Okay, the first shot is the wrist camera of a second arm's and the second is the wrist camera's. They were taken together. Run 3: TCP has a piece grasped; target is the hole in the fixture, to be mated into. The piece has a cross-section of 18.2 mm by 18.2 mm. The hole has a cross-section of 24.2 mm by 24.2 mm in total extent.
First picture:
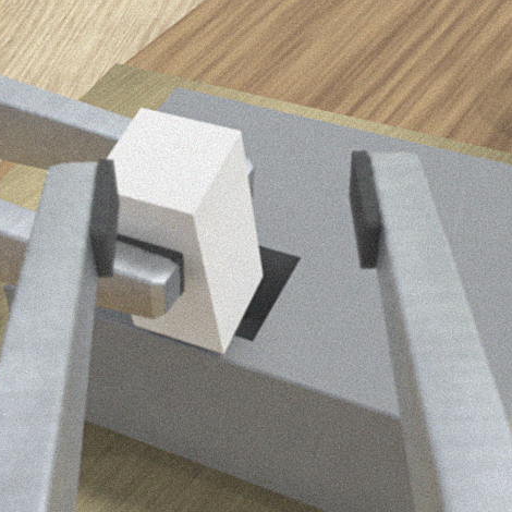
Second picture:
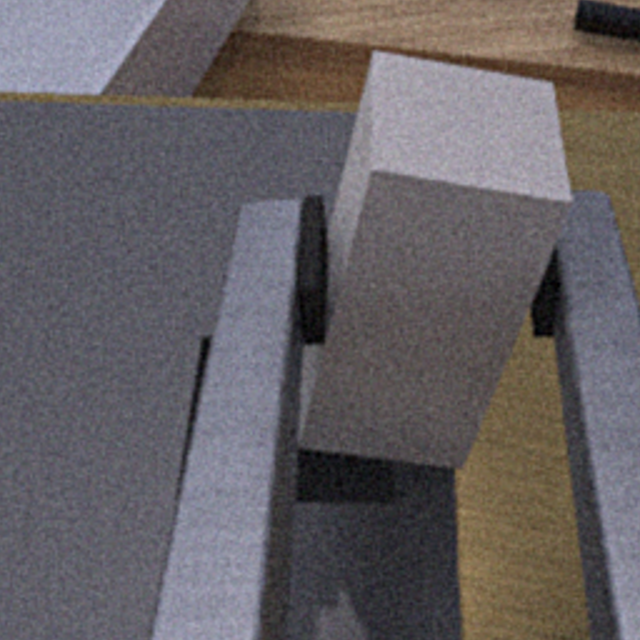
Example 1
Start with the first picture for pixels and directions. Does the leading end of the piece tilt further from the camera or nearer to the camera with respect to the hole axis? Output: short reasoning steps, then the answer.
If it were straight, the piece would be seen about 44° from end-on
It's seen about 36° from end-on
Its top leans 44 - 36 = 8° nearer to the camera, so its leading end points further from the camera
Final answer: Further
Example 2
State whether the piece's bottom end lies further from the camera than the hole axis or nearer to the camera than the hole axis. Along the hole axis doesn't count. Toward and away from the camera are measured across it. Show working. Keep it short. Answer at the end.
The first picture: leading end at (199, 300), hole at (221, 280)
The second picture: leading end at (381, 394), hole at (295, 415)
Let g be the gap along the axis, d the offset away from the first picture's camera, and s the offset to the right in the first picture
s ≈ -4.4 mm
In the first picture it looks -3.5 mm out along the axis: 0.71 g + 0.71 d + 0.01 s = -3.5
In the second picture it looks 2.0 mm out along the axis: 0.64 g - 0.31 d + 0.7 s = 2.0
Solving: g = 3.8 mm, d = -8.6 mm
Final answer: Nearer
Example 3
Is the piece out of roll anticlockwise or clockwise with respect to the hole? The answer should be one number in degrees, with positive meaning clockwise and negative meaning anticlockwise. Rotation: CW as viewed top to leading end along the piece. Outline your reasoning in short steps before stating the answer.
Across its leading end, its midline runs from (156, 287) to (243, 313)
Matched to the hole, that would run from (156, 287) to (243, 314)
So it's rolled about 0°
Final answer: 0
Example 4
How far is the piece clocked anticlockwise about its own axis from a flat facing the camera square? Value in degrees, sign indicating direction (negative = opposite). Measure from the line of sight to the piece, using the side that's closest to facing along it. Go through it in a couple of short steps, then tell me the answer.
Across its leading end, its midline runs from (156, 287) to (243, 313)
Square to the camera, that would run from (151, 311) to (246, 288)
So it's rolled about 36° clockwise
Final answer: -36
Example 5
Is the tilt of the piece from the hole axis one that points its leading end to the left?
No
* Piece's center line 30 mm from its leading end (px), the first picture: (174, 196)
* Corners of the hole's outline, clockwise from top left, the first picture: (193, 226), (301, 257), (252, 341), (137, 304)
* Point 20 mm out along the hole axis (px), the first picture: (216, 203)
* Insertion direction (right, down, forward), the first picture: [0.04, 0.77, 0.64]
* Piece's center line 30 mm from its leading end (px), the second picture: (444, 196)
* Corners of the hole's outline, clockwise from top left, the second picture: (201, 335), (401, 341), (401, 504), (175, 499)
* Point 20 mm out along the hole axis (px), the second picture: (293, 290)
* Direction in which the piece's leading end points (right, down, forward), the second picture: [-0.22, 0.73, 0.65]
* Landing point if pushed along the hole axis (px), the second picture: (380, 416)
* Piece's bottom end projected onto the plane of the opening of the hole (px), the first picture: (200, 314)
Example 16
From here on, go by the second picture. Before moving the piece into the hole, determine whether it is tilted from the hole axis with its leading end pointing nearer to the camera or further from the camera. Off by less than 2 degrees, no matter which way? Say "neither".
neither
